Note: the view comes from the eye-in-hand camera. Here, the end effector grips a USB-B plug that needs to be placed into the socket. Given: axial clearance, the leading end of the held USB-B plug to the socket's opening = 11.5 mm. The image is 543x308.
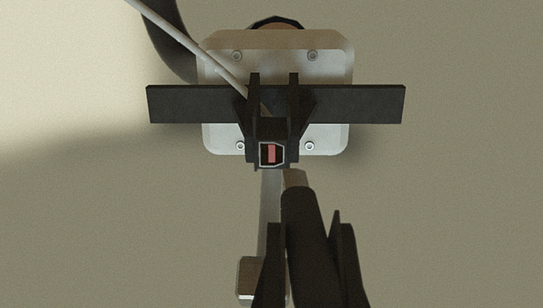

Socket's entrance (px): [271, 154]
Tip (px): [293, 178]
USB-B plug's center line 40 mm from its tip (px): [312, 272]
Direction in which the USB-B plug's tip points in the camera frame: [-0.06, -0.47, 0.88]
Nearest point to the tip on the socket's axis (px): [270, 169]
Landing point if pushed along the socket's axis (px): [292, 163]
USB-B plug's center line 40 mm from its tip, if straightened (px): [298, 261]
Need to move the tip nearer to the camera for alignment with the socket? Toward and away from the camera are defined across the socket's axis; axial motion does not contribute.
Yes
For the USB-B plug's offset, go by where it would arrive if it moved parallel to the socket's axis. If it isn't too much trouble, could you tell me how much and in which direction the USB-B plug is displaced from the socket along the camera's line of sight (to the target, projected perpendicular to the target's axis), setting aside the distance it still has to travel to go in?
3.2 mm away from the camera
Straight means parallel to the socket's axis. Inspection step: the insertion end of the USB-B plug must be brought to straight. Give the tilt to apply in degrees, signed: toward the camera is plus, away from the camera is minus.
-5°
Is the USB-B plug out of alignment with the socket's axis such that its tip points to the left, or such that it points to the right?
Left
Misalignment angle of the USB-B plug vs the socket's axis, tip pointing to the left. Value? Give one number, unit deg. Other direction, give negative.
5
